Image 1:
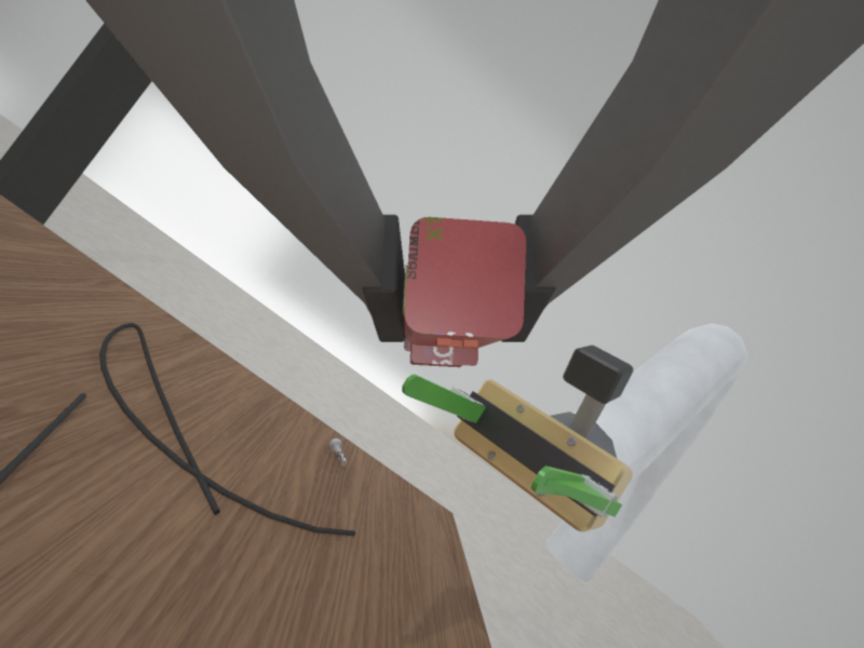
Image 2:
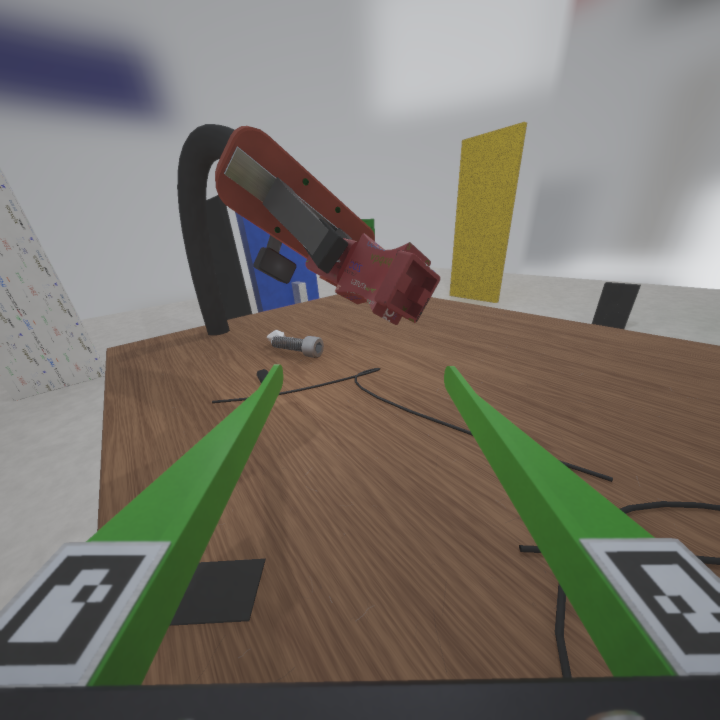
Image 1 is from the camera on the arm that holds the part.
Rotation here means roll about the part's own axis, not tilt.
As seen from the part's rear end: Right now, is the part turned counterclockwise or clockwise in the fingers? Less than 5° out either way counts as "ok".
ok
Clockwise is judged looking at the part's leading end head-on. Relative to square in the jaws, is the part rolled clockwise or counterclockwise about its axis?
counterclockwise
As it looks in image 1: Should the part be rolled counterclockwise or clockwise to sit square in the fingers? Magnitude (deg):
counterclockwise, 3.1°
